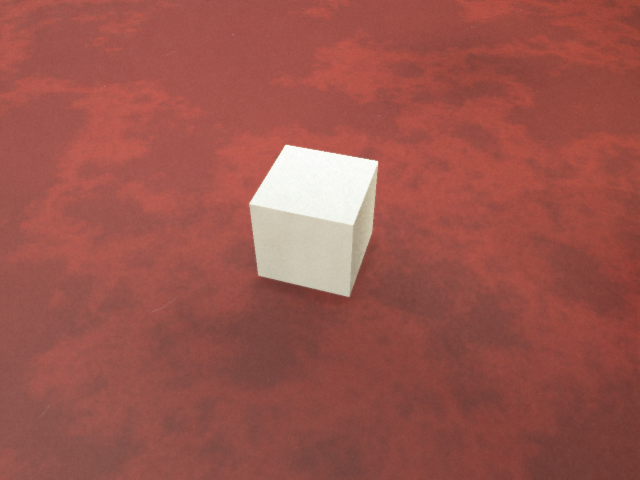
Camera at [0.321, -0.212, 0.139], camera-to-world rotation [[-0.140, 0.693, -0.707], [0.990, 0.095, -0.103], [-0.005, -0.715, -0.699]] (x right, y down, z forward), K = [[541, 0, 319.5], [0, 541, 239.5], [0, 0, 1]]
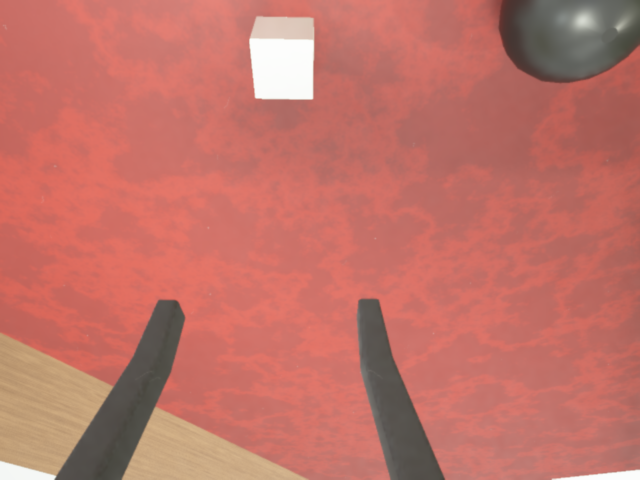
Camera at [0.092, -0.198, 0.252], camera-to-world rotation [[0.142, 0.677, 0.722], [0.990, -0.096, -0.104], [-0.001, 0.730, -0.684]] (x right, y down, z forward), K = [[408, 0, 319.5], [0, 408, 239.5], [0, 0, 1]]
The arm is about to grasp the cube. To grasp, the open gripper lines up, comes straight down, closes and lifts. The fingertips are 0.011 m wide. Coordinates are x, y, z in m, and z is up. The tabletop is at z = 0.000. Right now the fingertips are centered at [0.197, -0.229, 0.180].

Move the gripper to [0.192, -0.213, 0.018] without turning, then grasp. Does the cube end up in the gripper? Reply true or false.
false

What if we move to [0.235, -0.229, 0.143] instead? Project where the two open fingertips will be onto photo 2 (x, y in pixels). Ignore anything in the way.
[234, 286] and [358, 285]

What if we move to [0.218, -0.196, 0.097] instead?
[304, 182] and [419, 182]
